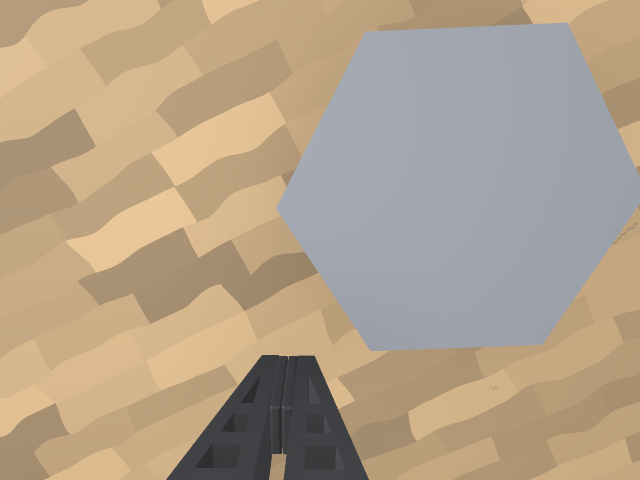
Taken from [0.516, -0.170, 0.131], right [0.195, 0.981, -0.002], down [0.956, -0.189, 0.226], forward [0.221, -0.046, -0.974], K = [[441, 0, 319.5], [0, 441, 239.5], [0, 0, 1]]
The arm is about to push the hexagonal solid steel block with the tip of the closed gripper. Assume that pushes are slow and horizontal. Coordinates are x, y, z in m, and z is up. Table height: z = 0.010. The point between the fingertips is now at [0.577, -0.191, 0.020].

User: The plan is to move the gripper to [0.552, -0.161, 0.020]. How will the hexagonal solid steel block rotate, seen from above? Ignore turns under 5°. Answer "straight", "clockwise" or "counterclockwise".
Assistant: straight

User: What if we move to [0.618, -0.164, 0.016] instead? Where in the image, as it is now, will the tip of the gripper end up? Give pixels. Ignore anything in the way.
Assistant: [406, 473]

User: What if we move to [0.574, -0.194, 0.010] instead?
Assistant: [279, 349]

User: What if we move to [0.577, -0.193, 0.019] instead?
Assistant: [281, 375]

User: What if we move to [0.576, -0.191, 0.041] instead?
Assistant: [281, 418]
